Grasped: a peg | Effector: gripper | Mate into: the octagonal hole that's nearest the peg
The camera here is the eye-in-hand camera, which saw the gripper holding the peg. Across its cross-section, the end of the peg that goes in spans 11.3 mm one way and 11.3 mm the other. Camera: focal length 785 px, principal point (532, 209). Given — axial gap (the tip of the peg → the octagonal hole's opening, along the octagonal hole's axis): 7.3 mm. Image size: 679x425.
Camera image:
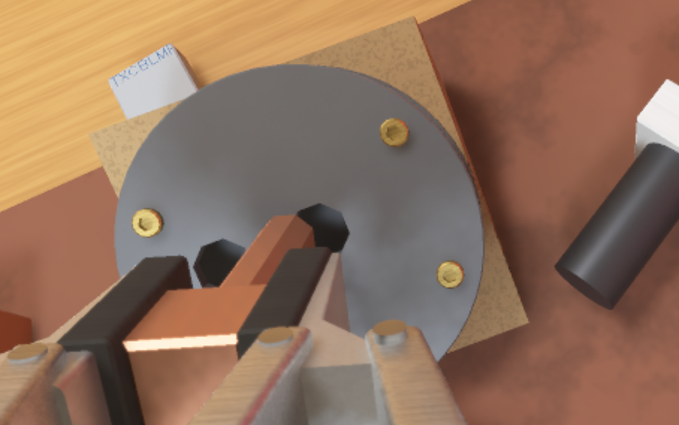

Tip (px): (288, 239)
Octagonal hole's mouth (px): (319, 232)
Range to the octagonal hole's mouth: 18.8 cm
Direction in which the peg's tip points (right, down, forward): [-0.07, -0.32, 0.94]
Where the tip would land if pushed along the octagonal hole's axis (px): (295, 232)
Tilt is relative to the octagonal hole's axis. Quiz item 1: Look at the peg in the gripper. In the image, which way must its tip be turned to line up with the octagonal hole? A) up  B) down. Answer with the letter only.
B
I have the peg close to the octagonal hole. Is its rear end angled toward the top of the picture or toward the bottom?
Bottom
